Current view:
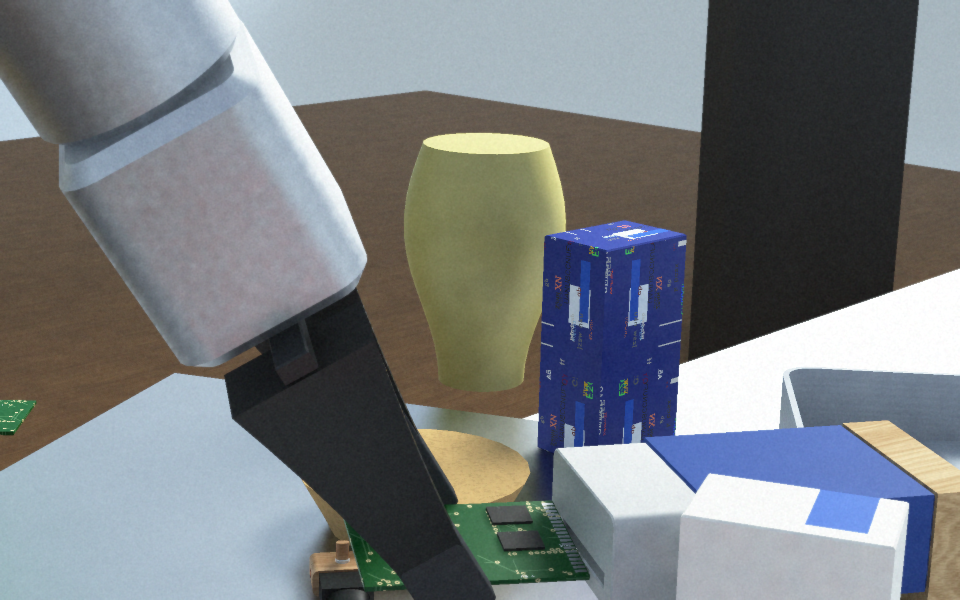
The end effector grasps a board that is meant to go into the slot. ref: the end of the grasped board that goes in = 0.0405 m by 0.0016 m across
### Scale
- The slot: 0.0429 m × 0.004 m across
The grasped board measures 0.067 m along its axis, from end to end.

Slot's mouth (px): (581, 550)
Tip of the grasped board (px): (570, 538)
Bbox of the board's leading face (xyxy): [552, 500, 590, 579]
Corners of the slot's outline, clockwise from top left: (561, 517), (603, 574), (603, 587), (560, 529)
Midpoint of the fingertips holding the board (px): (445, 556)
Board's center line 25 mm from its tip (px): (491, 542)
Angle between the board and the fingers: 58 degrees
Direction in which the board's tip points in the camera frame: [0.97, -0.01, 0.26]
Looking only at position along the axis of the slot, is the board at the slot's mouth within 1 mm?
Yes
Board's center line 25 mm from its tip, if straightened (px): (490, 545)
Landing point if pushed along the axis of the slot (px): (571, 538)
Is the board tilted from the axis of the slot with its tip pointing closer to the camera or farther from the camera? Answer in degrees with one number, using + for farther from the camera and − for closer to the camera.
+2
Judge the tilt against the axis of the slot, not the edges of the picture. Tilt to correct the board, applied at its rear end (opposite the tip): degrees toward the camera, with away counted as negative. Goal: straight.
-2°
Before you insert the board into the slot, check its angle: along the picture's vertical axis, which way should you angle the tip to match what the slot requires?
Up
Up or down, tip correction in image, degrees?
Up 2°
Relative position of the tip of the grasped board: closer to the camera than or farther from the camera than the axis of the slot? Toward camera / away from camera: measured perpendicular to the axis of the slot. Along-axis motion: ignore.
Farther
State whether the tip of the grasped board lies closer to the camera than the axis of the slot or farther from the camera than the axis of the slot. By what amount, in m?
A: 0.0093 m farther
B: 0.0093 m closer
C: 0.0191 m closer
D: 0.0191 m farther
A
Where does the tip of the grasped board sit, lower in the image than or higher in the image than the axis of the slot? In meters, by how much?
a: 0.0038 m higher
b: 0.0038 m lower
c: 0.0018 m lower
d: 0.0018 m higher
a
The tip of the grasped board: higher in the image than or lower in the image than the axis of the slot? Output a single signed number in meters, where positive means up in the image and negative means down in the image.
+0.0038
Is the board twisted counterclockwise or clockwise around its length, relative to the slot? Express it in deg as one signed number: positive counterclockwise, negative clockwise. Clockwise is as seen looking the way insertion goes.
-11
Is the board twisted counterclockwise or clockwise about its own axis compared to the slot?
Clockwise
